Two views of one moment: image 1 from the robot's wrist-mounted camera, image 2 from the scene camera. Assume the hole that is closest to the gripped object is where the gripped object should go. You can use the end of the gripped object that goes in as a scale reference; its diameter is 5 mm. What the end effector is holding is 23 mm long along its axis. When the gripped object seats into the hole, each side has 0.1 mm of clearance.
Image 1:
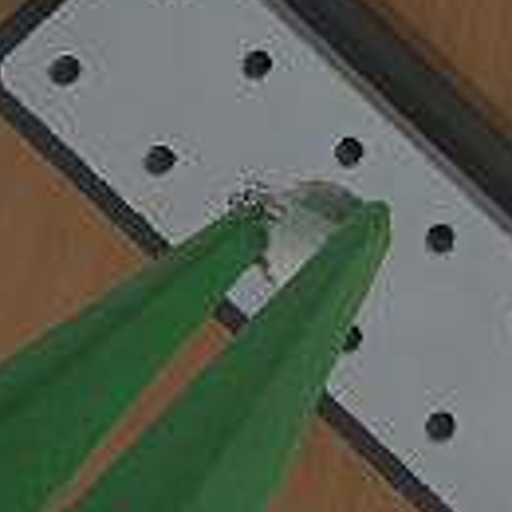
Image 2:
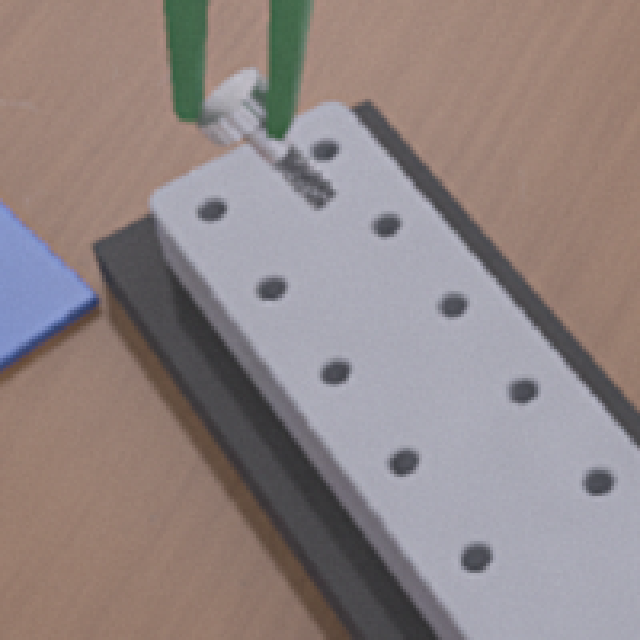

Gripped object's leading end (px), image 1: (248, 199)
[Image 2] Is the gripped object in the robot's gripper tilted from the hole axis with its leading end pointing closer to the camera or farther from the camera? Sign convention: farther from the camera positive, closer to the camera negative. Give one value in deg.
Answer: -21
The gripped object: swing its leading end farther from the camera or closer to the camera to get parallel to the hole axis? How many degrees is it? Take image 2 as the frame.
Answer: Farther, 21 deg
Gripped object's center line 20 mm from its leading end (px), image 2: (238, 109)
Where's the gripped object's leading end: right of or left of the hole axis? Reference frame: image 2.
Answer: Left
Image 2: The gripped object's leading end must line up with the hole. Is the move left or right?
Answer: Right
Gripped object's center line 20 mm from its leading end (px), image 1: (312, 237)
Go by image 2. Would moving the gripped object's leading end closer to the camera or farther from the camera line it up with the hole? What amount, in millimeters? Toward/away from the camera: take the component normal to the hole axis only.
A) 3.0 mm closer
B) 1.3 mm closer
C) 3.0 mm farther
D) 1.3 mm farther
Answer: C
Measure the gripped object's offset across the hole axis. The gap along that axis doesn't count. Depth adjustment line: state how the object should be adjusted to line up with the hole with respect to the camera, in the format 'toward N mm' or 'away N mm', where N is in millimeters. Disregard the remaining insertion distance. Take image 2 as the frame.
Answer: away 3.0 mm
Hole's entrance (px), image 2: (403, 461)
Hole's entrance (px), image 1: (348, 151)
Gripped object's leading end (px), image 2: (326, 199)
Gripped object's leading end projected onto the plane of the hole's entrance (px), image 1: (350, 132)
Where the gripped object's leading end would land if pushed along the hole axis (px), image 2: (395, 478)
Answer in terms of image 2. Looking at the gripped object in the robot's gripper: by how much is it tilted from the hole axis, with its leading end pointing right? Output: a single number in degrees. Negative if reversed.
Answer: 27
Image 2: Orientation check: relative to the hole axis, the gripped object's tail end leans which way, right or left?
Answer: Left
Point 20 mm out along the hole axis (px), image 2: (385, 388)
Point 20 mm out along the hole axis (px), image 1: (327, 167)
